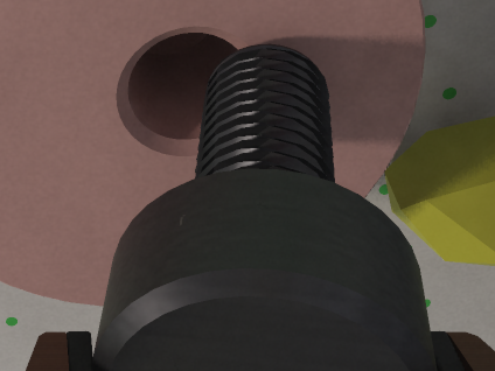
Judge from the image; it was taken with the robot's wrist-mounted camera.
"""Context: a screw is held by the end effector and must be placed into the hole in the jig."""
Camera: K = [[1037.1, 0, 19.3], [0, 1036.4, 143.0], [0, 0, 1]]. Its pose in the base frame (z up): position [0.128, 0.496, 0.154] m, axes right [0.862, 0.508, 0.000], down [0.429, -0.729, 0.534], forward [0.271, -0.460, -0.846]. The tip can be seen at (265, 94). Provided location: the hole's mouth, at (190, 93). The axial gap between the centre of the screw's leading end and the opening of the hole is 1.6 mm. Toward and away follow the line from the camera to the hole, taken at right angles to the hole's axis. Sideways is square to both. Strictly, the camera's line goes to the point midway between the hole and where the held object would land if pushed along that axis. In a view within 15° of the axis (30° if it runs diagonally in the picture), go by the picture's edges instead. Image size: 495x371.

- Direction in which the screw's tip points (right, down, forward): [0.20, -0.55, 0.81]
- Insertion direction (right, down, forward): [0.00, -0.53, 0.85]
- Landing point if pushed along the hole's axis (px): (263, 88)
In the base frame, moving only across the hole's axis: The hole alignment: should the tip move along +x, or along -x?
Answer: -x
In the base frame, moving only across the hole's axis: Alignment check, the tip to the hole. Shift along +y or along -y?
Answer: -y
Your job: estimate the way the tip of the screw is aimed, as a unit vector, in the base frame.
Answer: [0.16, 0.13, -0.98]
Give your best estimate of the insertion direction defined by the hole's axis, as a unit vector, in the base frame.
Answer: [0.00, 0.00, -1.00]
